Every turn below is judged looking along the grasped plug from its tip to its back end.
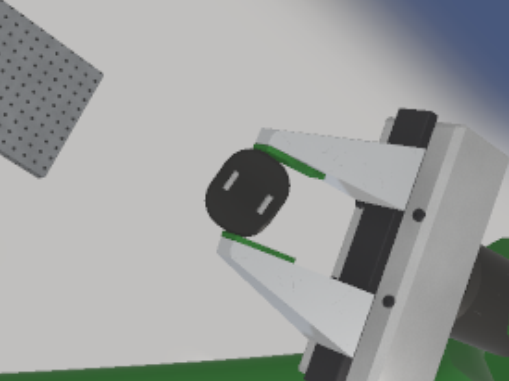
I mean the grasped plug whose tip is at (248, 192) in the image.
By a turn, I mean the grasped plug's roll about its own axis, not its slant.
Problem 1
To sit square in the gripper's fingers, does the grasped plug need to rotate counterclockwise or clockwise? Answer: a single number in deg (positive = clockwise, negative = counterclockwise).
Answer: -16
